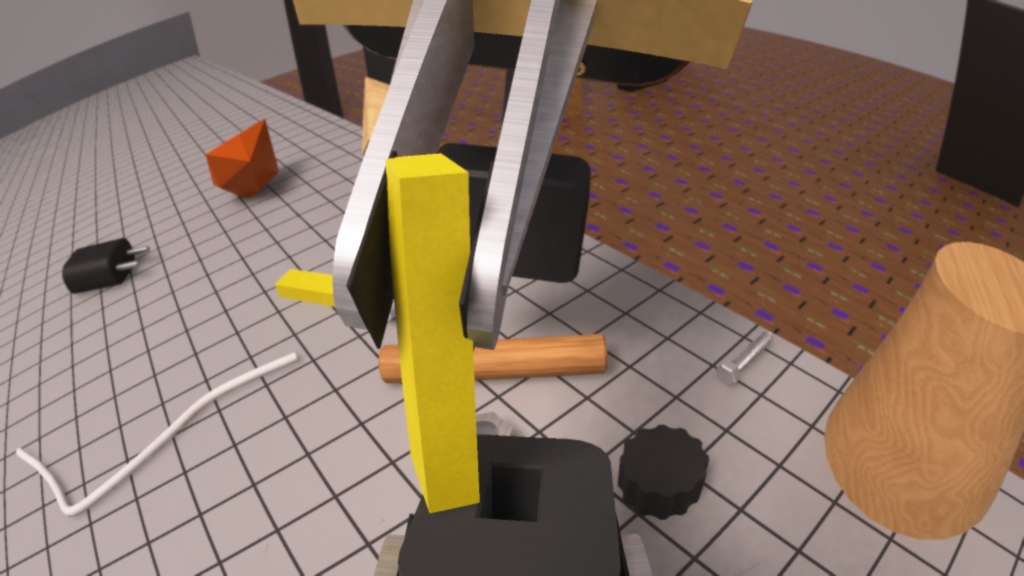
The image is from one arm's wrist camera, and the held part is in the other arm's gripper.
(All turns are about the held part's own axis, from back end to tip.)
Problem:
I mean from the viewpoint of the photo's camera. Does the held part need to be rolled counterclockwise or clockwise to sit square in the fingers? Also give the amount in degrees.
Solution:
26° clockwise
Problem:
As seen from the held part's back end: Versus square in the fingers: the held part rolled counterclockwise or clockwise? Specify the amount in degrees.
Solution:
26° counterclockwise
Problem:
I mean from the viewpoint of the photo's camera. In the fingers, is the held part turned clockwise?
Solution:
No
